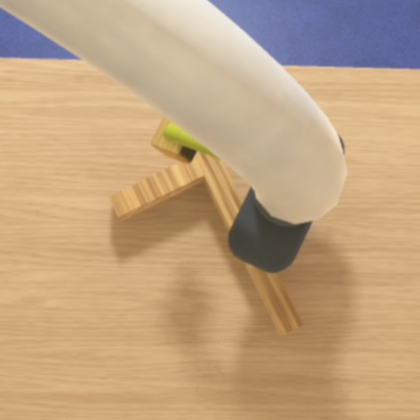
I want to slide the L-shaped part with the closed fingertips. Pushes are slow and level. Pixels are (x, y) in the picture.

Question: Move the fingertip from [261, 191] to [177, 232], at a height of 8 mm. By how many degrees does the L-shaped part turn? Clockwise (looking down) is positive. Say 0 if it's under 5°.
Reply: -34
